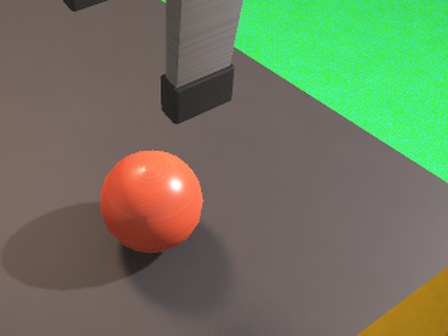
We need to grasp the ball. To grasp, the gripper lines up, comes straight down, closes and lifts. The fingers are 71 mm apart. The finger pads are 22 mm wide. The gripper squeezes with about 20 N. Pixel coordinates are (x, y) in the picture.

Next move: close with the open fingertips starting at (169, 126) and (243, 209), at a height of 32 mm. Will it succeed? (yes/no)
no
